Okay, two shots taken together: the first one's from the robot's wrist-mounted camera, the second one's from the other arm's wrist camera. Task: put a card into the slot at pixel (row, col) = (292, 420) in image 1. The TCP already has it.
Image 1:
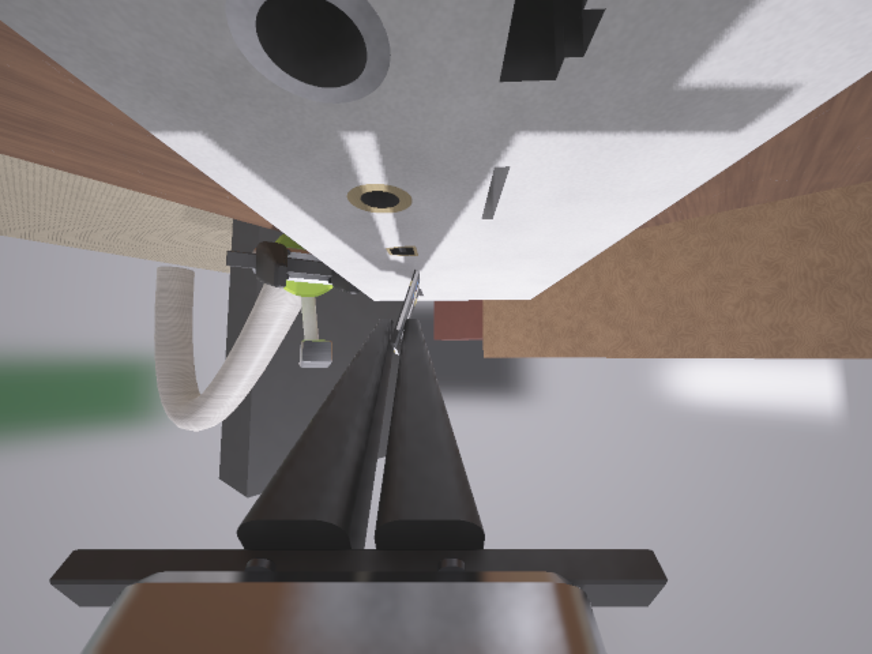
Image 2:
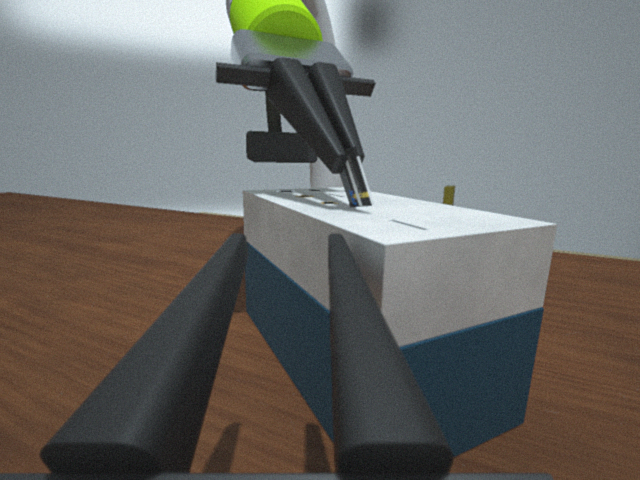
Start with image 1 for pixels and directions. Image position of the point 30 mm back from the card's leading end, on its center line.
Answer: [396, 344]
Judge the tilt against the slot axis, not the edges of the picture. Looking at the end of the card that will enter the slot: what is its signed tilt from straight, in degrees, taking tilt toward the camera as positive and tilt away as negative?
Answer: -10°
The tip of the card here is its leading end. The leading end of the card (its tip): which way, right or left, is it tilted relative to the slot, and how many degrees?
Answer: Right, 17°
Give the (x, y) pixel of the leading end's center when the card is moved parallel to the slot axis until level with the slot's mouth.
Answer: [417, 275]
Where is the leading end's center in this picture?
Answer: [417, 281]
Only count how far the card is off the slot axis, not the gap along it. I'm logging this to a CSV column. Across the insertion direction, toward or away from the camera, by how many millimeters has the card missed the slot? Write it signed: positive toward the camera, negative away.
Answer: 41.7
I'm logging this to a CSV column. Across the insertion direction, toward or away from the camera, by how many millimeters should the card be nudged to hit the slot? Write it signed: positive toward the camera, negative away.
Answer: -41.7
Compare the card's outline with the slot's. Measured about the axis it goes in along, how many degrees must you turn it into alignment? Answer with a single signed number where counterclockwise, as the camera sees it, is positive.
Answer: +3 degrees
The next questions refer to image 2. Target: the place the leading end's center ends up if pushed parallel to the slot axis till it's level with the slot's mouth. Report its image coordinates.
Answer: [361, 210]
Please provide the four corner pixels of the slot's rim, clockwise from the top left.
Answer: [387, 220], [392, 219], [429, 229], [423, 230]
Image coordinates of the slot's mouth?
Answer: [407, 224]
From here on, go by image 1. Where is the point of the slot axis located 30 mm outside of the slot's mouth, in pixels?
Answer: [420, 345]
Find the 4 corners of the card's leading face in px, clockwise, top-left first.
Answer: [414, 269], [419, 270], [419, 291], [415, 290]
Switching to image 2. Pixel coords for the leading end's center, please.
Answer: [361, 206]
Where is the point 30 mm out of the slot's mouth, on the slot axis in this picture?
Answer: [412, 156]
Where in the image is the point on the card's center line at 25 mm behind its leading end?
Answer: [347, 163]
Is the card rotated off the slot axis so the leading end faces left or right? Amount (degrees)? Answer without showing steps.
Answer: right, 20 degrees
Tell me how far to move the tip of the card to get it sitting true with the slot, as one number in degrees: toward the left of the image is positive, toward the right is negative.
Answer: 20°
